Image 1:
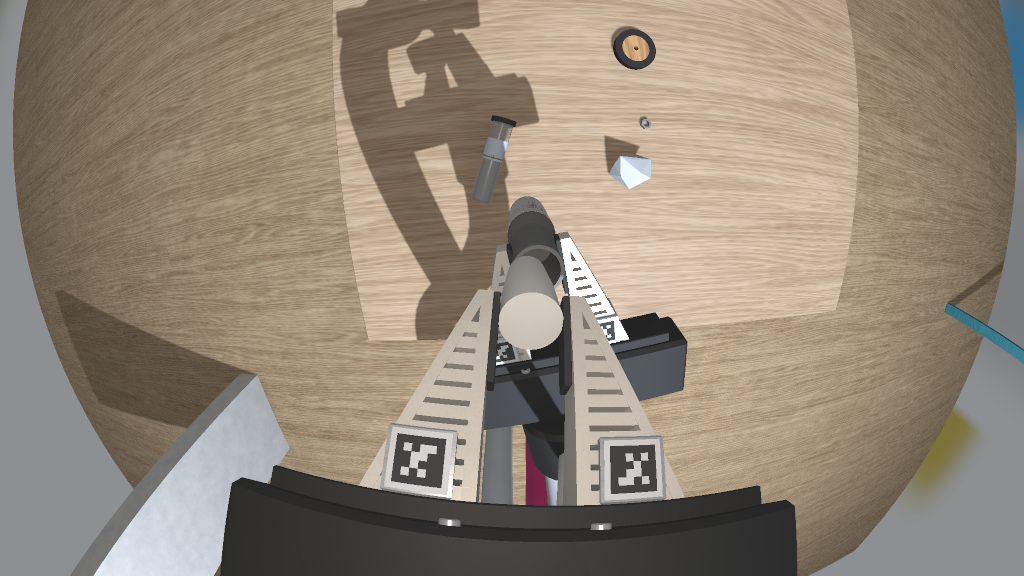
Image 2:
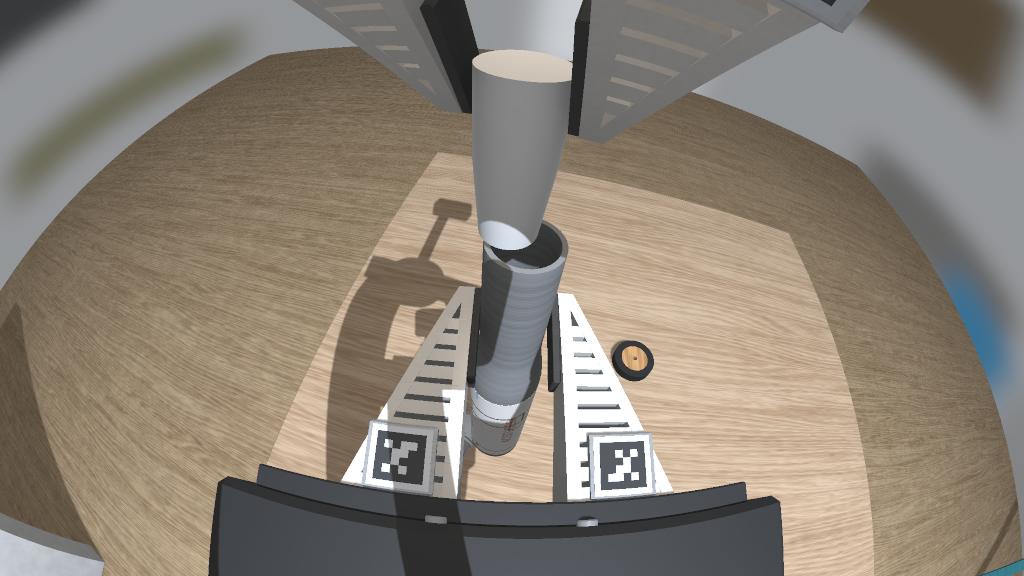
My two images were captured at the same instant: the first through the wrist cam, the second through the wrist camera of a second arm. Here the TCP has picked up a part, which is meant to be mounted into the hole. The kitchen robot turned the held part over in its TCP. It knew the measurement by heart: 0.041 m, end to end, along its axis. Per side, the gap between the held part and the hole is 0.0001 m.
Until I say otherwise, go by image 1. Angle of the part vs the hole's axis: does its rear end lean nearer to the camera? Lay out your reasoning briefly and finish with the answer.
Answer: Tip at [526, 273]
30 mm back along its center line: [529, 306]
If it were straight, that would be at [529, 302]
The difference has a component of 3.9 px further from the camera
At about 2.89 px/mm, that's 3.9 / 2.89 = 1.3 mm
Its rear end leans asin(1.3 / 30) = 2° that way, so its tip points nearer to the camera
So: No

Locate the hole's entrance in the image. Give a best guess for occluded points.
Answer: [538, 270]

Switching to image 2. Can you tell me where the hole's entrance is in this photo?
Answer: [526, 242]

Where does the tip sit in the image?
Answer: [508, 228]

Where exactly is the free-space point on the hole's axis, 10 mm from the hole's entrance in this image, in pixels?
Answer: [531, 210]

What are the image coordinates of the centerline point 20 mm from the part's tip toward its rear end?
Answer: [515, 158]

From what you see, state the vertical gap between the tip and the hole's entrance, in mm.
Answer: 3.3

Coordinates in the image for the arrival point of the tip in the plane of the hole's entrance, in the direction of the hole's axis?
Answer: [507, 238]

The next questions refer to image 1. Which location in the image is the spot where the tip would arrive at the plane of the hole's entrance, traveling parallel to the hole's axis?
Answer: [526, 270]
